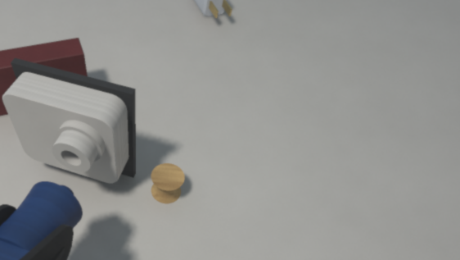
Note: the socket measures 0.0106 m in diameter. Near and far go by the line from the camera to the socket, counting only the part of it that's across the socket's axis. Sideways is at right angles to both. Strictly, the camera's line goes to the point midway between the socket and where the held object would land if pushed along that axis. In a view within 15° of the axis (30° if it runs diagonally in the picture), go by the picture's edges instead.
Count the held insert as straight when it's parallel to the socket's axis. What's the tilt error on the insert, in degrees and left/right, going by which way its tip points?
6.0° right

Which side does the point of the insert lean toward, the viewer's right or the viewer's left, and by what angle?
The viewer's right, 6.0°

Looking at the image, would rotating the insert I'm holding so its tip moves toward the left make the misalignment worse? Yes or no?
No

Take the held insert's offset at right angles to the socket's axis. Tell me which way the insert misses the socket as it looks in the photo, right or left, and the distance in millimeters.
Right, 5.9 millimeters

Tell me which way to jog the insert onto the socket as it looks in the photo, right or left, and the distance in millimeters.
Left, 5.9 millimeters

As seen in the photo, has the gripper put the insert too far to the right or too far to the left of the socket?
It has put it too far to the right.

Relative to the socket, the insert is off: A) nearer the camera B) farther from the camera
A

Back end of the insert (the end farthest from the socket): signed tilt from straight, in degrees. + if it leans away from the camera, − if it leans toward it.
-13.6°

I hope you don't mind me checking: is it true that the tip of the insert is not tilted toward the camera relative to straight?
Yes
